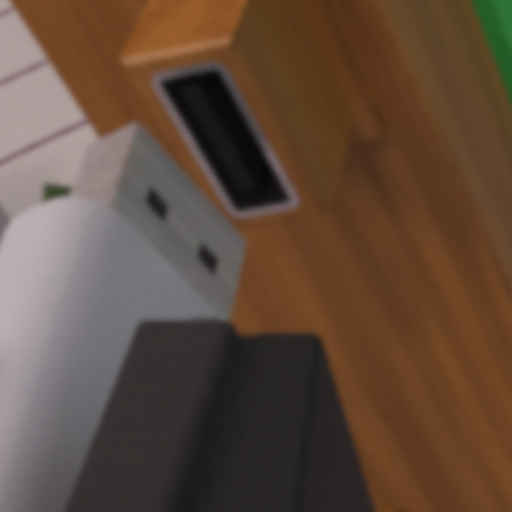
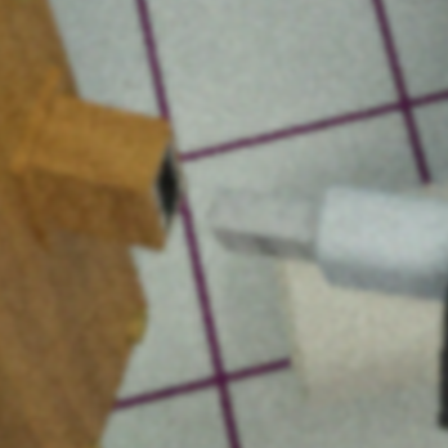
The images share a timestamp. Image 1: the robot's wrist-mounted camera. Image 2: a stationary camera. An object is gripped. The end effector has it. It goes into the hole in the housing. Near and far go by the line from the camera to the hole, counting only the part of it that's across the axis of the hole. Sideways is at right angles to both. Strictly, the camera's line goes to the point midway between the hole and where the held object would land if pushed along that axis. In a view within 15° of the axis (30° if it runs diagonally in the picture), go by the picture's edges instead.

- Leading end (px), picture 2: (218, 218)
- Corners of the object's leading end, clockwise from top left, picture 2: (214, 184), (230, 211), (222, 250), (205, 225)
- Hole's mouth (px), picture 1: (227, 143)
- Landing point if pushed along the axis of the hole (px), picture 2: (160, 204)
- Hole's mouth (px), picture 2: (168, 188)
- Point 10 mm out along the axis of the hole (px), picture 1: (196, 227)

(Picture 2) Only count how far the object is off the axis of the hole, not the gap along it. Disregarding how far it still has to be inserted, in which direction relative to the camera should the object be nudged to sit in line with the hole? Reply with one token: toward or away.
away

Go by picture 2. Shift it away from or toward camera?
Away

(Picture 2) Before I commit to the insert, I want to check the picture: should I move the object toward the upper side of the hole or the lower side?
Move it toward the upper side in the picture.

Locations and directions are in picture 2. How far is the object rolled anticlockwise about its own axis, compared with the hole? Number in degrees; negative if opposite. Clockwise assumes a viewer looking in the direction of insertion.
11

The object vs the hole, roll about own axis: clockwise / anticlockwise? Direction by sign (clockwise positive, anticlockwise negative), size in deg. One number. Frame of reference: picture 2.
-11
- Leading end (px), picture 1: (170, 194)

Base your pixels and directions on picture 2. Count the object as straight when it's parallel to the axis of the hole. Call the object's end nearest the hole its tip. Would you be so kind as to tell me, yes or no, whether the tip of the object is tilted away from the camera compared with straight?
No

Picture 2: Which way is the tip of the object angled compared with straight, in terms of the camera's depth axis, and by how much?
Toward the camera, 2°
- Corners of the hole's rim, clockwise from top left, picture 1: (158, 80), (218, 67), (292, 201), (236, 212)

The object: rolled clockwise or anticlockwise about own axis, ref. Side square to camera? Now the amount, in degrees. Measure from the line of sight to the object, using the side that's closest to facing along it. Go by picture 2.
Clockwise, 12 degrees
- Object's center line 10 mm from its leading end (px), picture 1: (144, 283)
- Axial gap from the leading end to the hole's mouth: 6.7 mm
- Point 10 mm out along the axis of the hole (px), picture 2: (255, 208)
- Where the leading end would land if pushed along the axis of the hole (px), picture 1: (192, 139)
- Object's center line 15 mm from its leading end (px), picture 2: (353, 239)

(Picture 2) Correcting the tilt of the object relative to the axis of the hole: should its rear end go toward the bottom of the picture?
Yes

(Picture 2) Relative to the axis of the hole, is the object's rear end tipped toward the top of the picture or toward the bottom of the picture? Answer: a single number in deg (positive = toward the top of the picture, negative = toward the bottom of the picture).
4

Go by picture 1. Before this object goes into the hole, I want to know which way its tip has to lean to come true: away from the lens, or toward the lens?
Toward the lens
